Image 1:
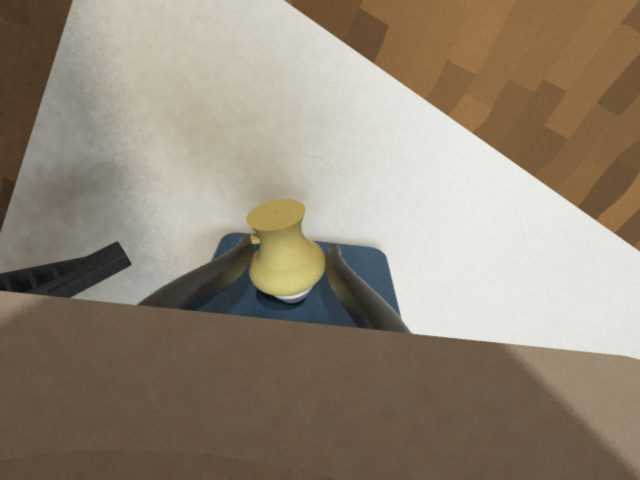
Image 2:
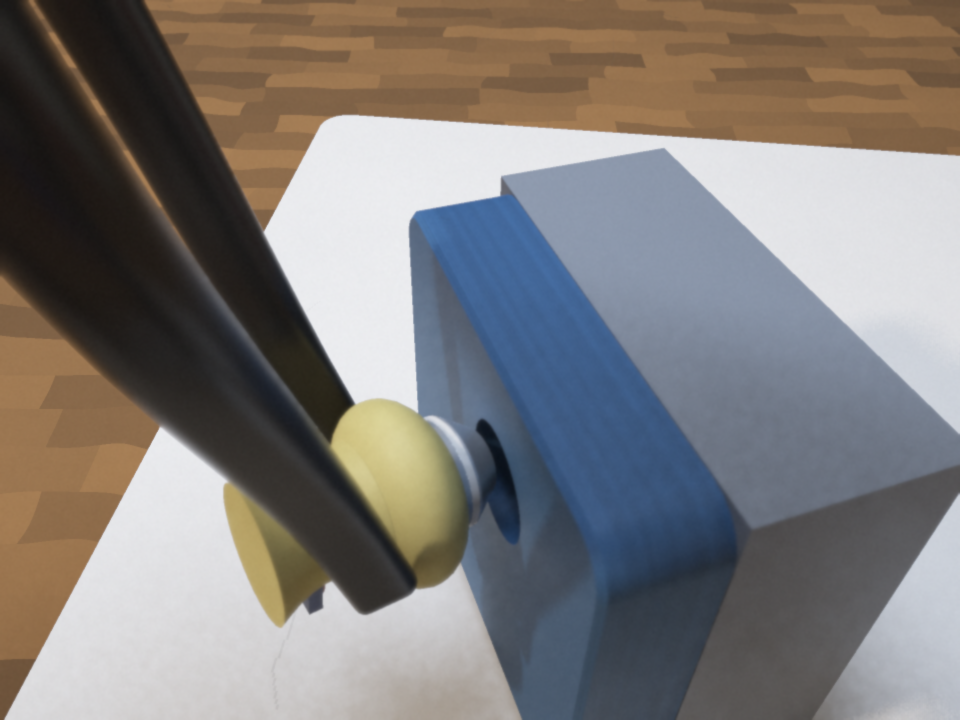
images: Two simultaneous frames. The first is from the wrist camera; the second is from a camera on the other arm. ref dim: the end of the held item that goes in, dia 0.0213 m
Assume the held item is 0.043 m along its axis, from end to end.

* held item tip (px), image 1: [293, 293]
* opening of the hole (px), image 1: [280, 294]
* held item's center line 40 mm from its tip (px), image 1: [277, 221]
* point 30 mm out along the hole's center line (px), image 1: [286, 239]
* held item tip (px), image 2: [476, 459]
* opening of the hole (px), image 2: [496, 481]
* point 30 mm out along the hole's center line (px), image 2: [333, 525]
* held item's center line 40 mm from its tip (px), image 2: [272, 546]
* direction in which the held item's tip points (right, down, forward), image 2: [0.82, -0.29, 0.48]
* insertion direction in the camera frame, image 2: [0.94, -0.22, 0.25]
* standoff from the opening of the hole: 1.9 mm
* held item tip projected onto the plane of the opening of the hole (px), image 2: [485, 456]
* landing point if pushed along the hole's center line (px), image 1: [293, 296]

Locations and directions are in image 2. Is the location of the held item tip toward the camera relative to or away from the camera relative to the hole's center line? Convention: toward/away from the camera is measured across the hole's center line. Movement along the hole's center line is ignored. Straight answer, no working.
away

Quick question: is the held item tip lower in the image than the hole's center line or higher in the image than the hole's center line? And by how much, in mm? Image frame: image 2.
higher, 4.8 mm

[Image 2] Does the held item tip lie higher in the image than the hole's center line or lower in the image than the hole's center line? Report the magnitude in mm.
higher, 4.8 mm

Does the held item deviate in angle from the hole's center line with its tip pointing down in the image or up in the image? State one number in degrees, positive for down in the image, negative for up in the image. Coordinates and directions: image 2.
-8

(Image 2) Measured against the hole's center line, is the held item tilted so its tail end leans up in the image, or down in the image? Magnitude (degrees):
down, 8 degrees

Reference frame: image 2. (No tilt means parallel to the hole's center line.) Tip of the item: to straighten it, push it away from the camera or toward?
Toward

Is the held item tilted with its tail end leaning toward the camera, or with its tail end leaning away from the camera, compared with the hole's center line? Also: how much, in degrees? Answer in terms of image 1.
toward, 6 degrees

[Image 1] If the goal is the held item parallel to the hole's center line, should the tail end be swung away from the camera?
yes

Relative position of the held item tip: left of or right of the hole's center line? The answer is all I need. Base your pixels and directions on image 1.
right

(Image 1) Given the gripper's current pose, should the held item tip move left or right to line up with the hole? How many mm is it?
left, 5.9 mm

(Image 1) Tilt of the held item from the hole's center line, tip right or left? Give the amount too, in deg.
right, 14 degrees

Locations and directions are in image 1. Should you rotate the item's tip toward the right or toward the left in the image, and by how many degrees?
Toward the left, 14°
